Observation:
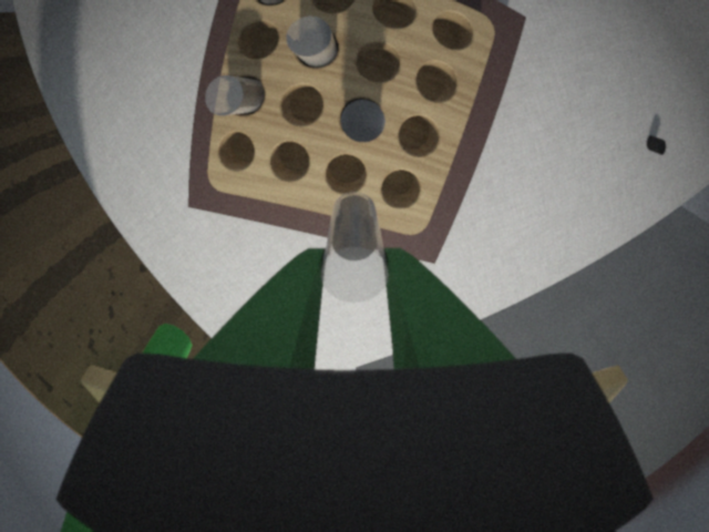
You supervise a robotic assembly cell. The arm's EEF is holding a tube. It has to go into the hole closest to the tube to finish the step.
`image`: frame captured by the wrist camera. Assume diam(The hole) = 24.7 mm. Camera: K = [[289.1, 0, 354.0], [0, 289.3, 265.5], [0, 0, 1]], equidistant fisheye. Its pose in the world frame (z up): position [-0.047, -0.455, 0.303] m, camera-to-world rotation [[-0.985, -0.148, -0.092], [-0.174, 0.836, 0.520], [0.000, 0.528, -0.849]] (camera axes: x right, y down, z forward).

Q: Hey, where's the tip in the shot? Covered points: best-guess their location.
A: (354, 211)
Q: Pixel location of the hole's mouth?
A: (345, 174)
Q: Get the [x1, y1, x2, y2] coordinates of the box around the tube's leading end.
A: [334, 193, 373, 229]
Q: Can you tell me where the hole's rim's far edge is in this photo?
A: (345, 193)
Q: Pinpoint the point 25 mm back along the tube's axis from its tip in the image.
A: (354, 234)
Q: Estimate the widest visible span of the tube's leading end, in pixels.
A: 39
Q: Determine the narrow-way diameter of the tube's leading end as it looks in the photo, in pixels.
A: 36
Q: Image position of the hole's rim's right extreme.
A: (366, 175)
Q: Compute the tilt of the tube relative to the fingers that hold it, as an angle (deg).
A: 0
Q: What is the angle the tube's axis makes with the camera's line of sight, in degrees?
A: 21
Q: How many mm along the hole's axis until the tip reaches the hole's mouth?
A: Hard to tell when looking along the axis: roughly 26 to 45 mm. A look from the side would help.
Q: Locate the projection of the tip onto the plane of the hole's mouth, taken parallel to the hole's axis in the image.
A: (354, 187)
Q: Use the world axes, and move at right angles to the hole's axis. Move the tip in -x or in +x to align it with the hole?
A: +x
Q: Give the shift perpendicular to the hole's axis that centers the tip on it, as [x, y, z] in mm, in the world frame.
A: [6.4, -7.4, 0.0]
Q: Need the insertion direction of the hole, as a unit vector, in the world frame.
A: [0.00, 0.00, -1.00]
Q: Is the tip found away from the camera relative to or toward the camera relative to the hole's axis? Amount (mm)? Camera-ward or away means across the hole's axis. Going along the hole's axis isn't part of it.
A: 8.1 mm away
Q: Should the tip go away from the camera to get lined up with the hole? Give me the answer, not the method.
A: no
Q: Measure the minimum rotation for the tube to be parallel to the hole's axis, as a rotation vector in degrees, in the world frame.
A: [0, 0, 0]
